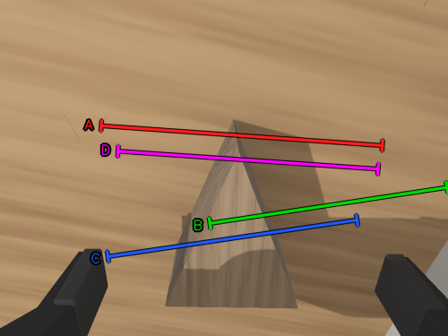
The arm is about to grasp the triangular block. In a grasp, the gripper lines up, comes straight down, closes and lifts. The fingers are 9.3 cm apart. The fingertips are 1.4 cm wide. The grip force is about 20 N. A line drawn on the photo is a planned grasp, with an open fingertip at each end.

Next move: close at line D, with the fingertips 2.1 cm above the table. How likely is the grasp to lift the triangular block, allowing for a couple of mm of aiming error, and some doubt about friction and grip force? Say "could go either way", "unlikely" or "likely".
likely
